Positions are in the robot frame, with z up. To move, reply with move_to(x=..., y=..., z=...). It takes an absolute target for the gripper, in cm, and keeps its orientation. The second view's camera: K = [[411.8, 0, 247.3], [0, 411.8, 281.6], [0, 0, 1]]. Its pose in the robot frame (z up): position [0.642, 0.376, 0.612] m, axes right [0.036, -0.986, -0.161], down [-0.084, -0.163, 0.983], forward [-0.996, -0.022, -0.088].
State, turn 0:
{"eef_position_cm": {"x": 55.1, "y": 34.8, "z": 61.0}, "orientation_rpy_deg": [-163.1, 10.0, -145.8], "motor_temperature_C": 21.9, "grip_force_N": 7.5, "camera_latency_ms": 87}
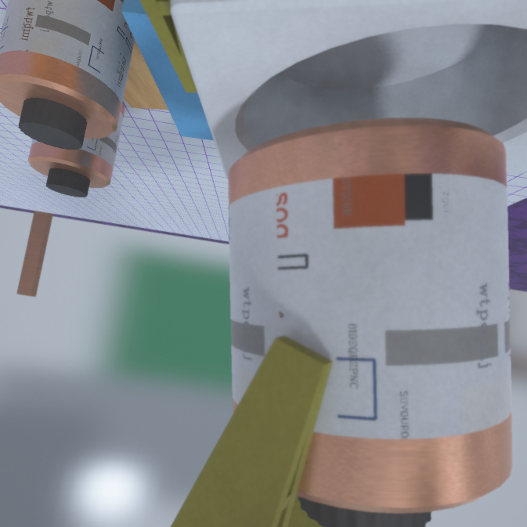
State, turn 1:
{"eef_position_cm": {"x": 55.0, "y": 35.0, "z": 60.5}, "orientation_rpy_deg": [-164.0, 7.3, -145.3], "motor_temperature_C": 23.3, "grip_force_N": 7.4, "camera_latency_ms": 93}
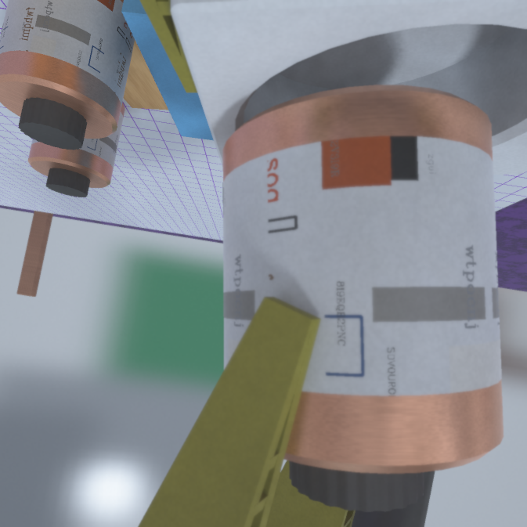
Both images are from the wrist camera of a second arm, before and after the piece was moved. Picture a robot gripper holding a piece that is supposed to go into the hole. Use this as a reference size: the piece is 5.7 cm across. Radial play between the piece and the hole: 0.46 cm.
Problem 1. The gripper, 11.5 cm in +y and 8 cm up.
move_to(x=55.0, y=46.5, z=68.5)

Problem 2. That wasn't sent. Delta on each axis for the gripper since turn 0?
{"x": -0.1, "y": 0.2, "z": -0.5}

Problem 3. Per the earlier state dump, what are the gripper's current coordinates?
{"x": 55.0, "y": 35.0, "z": 60.5}
